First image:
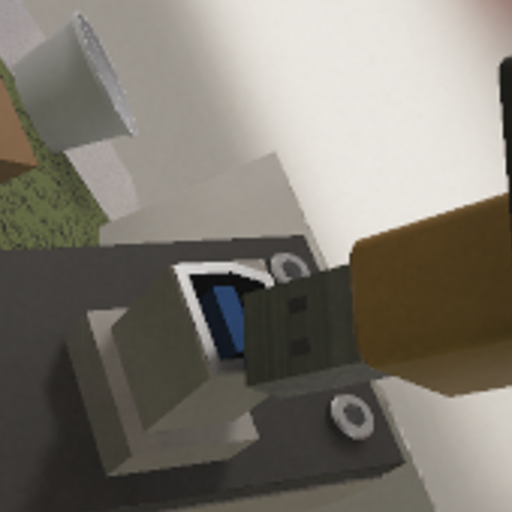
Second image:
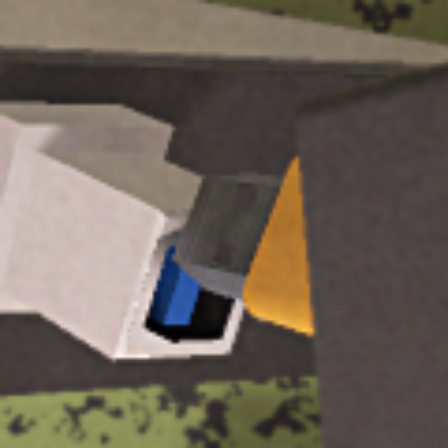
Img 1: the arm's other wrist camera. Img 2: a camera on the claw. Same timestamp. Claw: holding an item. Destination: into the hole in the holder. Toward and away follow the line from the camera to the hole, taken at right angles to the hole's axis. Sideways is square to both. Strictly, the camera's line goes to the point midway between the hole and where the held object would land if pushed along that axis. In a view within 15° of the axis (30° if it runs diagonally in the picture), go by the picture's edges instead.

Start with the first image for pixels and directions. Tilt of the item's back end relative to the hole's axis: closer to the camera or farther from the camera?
farther
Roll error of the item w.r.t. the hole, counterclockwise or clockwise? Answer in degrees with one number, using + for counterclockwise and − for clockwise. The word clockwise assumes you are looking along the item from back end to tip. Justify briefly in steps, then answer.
Across its tip, its midline runs from [269, 306] to [272, 397]
Matched to the hole, that would run from [261, 305] to [280, 398]
So it's rolled about 14° clockwise
Final answer: -14
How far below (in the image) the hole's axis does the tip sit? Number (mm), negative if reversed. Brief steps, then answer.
Tip at [270, 351], hole at [239, 313]
Gap along the axis ≈ 1.7 mm
Pushed straight in, it lands at [260, 359]
Its miss has a component of 48.3 px down in the image
Scale that way ≈ 11.9 px/mm
Offset = 48.3 / 11.9 = 4.1 mm
Final answer: 4.1
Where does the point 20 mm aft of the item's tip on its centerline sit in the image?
[501, 295]
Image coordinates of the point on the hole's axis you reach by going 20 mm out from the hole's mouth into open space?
[380, 188]
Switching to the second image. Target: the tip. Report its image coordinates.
[234, 234]
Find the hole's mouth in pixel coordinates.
[197, 286]
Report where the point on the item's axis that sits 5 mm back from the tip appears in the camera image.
[279, 242]
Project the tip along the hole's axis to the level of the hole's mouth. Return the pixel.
[215, 225]
